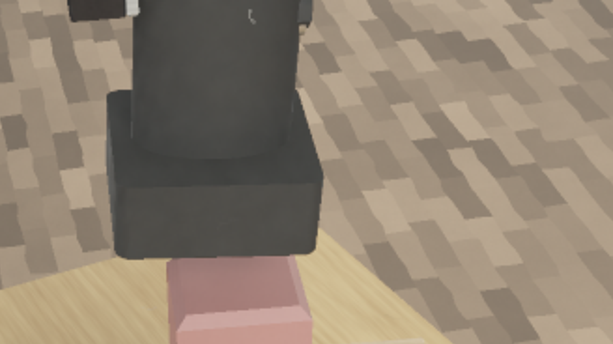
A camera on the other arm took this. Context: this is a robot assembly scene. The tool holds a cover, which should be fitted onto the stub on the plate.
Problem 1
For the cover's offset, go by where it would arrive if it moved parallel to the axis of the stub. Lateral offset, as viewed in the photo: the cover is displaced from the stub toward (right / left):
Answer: Left
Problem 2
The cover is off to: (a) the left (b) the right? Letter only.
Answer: a
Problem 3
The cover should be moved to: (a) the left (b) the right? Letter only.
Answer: b
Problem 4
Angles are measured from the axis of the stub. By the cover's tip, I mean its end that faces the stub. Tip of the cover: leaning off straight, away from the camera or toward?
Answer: Away
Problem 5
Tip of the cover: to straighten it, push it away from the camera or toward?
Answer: Toward
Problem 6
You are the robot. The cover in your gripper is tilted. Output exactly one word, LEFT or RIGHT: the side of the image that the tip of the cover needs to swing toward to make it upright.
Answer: RIGHT
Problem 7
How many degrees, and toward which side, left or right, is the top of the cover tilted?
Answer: 4 degrees, right
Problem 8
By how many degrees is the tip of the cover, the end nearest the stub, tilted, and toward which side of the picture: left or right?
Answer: 4° to the left
